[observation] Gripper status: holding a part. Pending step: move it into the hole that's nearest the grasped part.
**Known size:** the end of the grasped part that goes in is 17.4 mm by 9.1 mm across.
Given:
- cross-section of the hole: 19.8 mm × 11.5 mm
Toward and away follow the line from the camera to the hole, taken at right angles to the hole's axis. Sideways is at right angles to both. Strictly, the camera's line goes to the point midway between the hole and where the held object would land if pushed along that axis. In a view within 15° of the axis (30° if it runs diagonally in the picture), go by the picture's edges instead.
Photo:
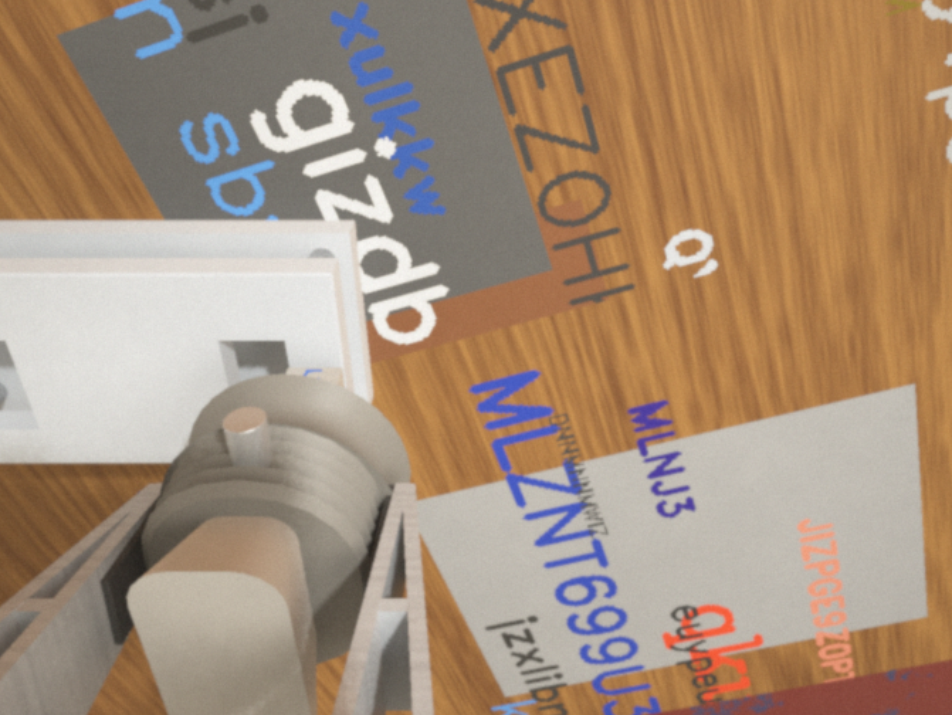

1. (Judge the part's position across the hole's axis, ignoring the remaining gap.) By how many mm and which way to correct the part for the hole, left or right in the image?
11.2 mm left
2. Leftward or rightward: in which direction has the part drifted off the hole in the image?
Rightward
